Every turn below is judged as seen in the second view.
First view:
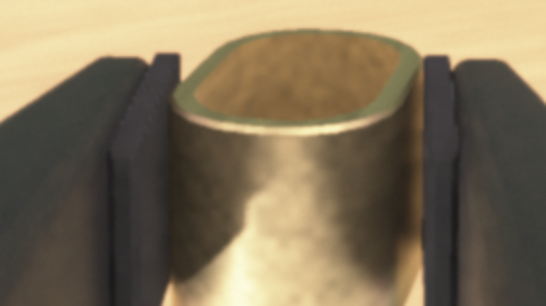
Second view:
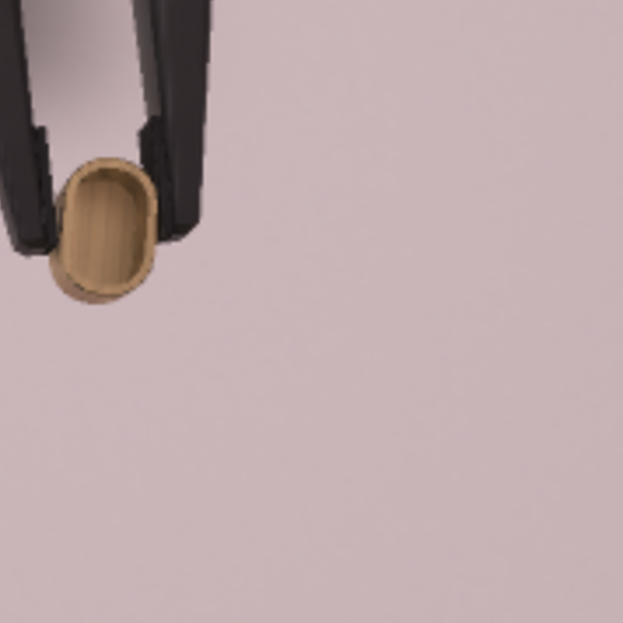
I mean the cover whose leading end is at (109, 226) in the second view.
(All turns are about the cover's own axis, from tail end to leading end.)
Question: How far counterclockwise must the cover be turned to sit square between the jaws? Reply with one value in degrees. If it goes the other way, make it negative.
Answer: 11
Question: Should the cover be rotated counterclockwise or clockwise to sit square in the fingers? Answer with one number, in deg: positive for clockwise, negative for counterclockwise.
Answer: -11
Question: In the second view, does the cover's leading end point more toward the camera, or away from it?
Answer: toward
